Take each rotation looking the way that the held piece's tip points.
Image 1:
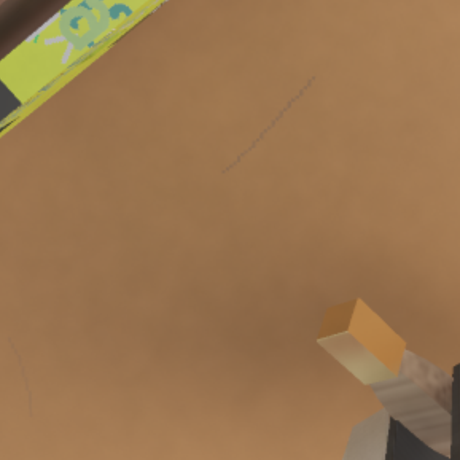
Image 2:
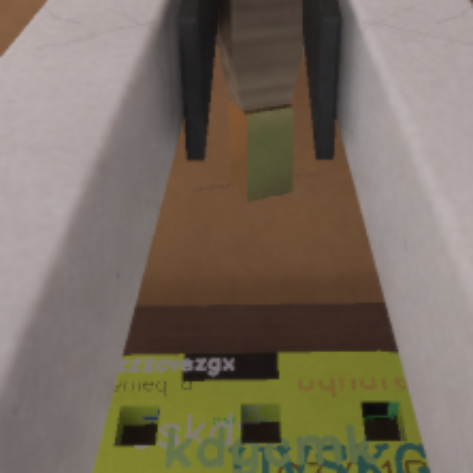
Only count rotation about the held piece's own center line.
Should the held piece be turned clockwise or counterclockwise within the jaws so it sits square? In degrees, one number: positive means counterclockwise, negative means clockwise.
-23

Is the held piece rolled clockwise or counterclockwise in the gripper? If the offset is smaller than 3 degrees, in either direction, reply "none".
Counterclockwise
